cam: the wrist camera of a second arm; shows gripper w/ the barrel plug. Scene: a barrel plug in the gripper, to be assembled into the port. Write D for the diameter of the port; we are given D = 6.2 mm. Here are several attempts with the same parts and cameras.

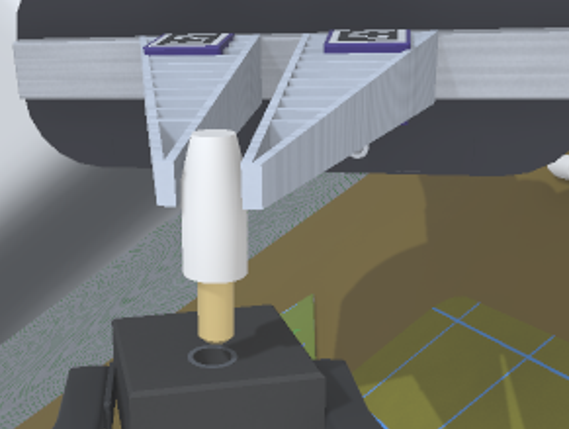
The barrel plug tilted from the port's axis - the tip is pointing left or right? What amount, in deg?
0 deg

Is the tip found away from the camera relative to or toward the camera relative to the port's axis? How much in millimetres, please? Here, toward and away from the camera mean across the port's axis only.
Toward, 1.0 mm

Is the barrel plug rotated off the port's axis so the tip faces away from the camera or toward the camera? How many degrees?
0 deg

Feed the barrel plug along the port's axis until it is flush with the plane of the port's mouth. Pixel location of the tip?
[216, 359]

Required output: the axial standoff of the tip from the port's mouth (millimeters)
3.5 mm

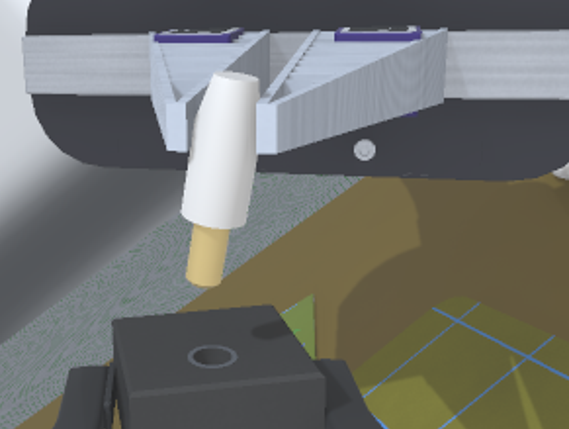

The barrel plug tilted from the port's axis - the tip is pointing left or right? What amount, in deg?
Left, 9 deg

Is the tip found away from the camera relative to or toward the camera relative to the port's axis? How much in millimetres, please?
Away, 0.5 mm

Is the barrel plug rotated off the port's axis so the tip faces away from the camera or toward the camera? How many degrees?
Away, 3 deg

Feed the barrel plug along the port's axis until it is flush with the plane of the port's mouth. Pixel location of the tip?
[204, 355]

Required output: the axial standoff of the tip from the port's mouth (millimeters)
12.1 mm

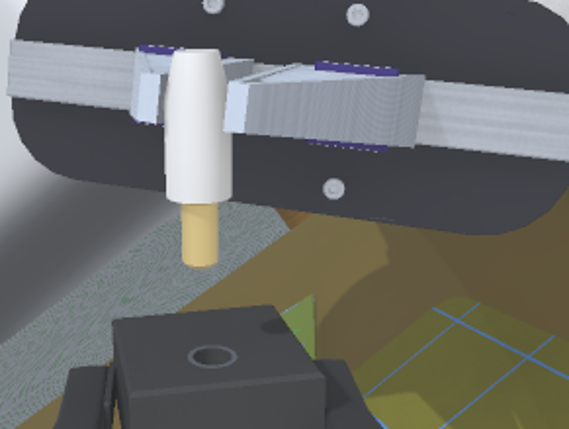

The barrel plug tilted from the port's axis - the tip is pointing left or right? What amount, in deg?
0 deg

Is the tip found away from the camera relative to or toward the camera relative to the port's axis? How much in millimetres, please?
Away, 0.4 mm

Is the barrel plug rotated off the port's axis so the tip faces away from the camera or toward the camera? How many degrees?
0 deg

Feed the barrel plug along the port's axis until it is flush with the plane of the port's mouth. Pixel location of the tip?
[202, 355]

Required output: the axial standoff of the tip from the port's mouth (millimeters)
15.1 mm

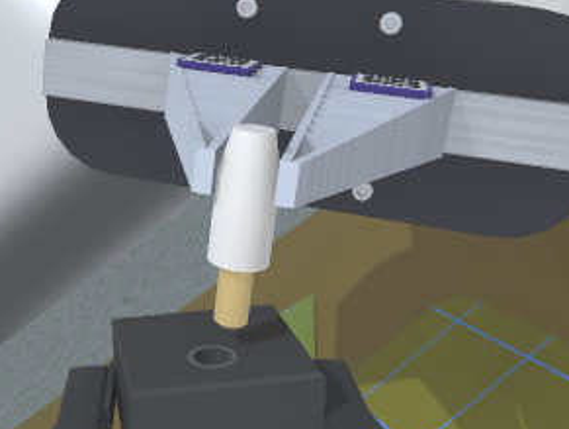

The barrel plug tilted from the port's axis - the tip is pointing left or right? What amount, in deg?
Left, 7 deg

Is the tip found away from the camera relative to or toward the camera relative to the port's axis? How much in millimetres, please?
Away, 4.7 mm

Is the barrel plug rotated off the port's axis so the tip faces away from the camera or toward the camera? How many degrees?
Away, 1 deg

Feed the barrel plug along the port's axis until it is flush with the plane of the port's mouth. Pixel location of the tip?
[230, 343]

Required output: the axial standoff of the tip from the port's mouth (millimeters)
3.4 mm
